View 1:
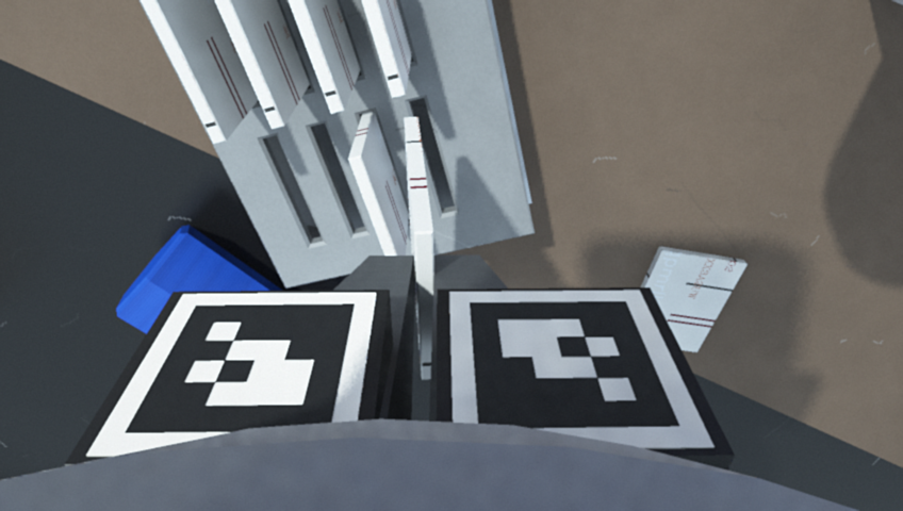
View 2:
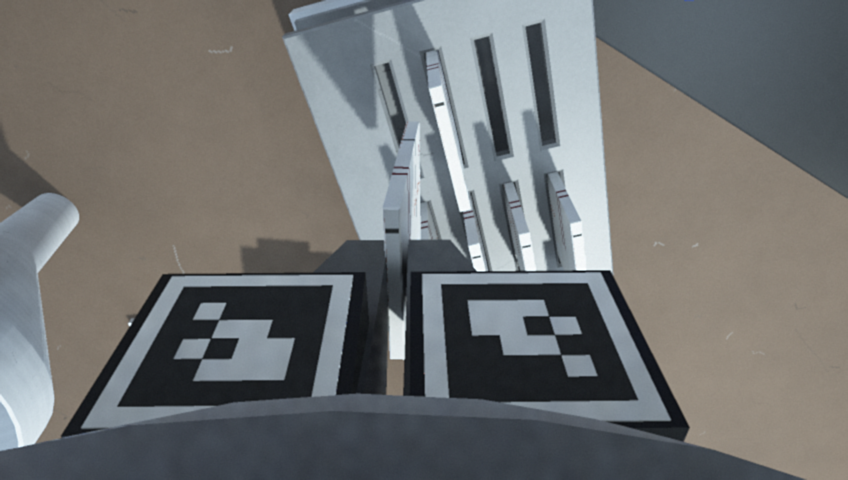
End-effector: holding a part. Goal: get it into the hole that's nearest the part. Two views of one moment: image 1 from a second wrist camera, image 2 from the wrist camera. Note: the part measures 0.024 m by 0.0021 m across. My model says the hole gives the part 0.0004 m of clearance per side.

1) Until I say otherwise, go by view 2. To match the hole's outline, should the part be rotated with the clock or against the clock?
against
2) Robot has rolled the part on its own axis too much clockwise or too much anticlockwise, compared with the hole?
clockwise
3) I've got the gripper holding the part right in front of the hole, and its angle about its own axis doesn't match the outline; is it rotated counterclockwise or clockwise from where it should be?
It's rotated 14° clockwise from where it should be.
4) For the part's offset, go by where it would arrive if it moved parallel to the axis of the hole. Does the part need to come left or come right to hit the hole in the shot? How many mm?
Left, 3.2 mm
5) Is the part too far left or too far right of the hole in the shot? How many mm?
Right, 3.2 mm
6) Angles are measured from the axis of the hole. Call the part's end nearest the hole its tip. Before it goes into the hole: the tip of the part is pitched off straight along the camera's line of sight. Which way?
Away from the lens
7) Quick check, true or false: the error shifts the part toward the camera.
False
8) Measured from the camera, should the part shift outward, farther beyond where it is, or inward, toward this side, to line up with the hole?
Inward
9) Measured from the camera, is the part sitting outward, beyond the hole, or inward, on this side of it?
Outward
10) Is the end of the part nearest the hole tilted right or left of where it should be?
right
